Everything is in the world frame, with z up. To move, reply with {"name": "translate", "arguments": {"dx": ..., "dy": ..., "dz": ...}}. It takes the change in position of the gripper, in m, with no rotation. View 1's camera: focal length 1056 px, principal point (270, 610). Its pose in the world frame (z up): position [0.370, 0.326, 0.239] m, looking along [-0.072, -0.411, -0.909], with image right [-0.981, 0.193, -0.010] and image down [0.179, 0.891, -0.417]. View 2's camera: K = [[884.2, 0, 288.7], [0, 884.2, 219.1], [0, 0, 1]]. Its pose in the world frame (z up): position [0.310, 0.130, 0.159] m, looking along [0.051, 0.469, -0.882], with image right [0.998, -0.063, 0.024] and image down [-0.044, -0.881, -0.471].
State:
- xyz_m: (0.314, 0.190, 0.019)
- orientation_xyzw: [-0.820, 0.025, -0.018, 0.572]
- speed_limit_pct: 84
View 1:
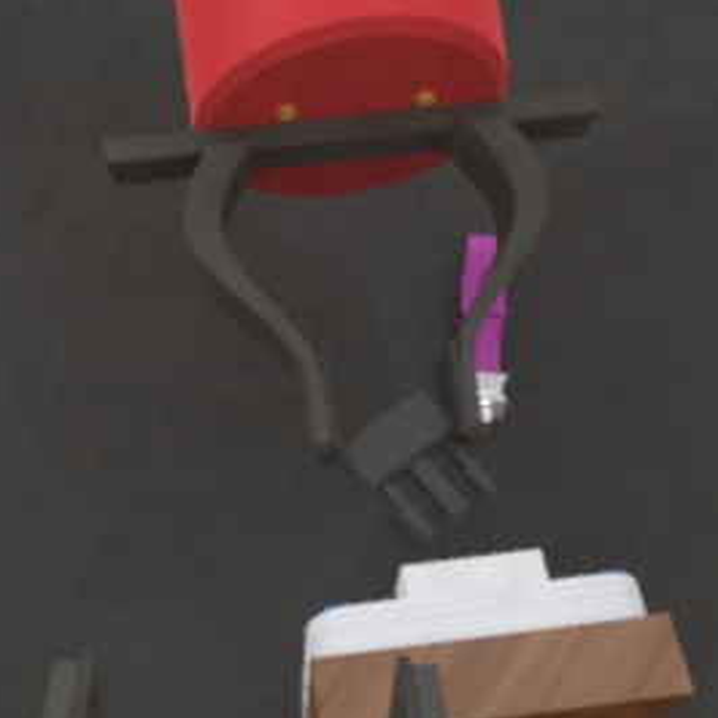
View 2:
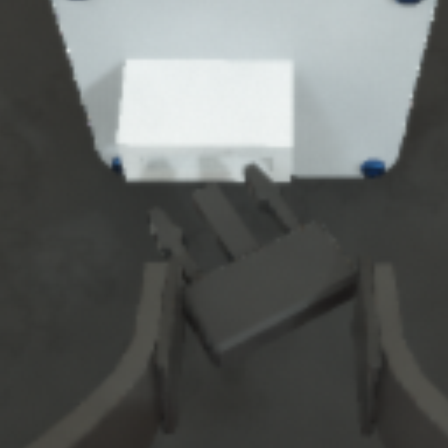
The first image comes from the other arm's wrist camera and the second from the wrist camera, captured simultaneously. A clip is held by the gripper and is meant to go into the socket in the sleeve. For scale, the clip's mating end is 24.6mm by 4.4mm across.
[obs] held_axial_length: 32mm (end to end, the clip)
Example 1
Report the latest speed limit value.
84%

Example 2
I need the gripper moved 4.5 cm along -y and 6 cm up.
{"name": "translate", "arguments": {"dx": 0.000, "dy": -0.045, "dz": 0.060}}
